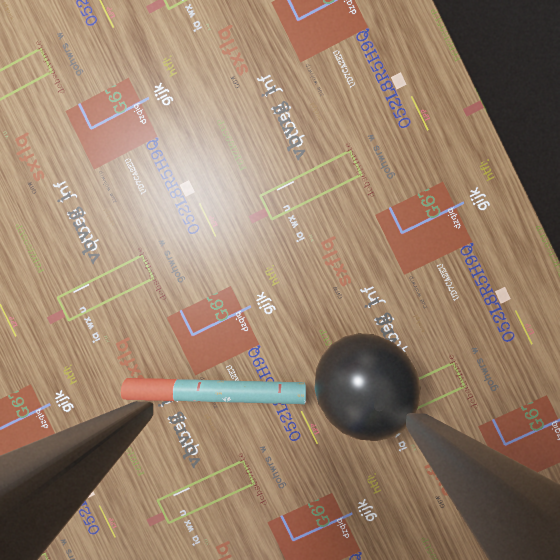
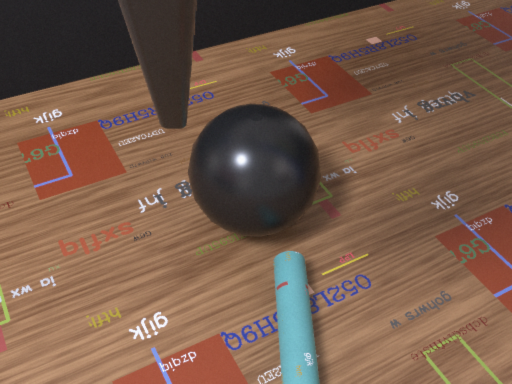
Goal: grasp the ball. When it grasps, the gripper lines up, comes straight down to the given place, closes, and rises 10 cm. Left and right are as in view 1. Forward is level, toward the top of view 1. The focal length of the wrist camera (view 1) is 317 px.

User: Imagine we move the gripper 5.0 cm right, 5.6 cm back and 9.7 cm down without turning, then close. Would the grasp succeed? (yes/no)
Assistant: no

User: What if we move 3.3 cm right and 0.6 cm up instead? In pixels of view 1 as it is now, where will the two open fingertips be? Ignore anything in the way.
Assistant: (246, 418) and (519, 431)

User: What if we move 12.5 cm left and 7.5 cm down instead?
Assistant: (3, 352) and (146, 358)
